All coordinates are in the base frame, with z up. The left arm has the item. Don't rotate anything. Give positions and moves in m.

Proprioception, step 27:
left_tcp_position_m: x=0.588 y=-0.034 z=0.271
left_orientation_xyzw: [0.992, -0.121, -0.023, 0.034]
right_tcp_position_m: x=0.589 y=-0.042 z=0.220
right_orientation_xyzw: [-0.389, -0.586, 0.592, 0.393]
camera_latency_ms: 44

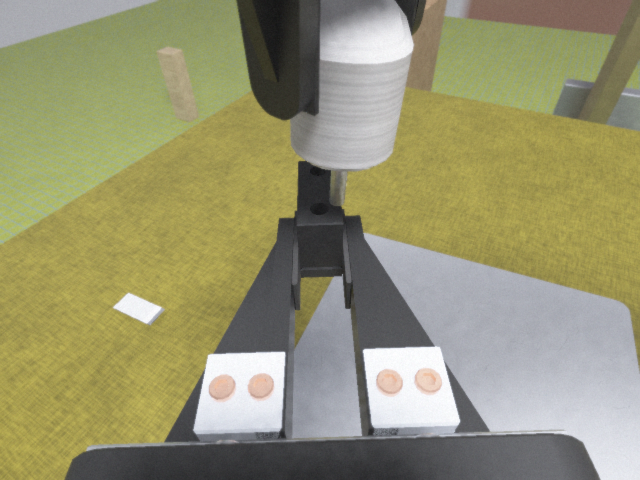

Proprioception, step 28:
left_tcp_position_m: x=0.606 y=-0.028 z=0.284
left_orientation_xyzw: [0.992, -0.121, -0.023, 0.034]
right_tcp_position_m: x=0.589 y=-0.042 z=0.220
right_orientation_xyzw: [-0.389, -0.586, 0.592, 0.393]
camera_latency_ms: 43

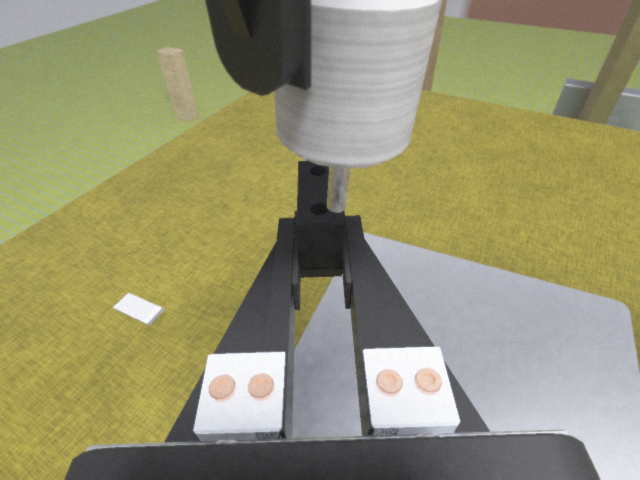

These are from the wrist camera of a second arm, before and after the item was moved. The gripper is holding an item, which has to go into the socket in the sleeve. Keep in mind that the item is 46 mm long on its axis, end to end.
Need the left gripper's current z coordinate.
0.284
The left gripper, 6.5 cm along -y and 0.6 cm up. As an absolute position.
x=0.606 y=-0.093 z=0.290
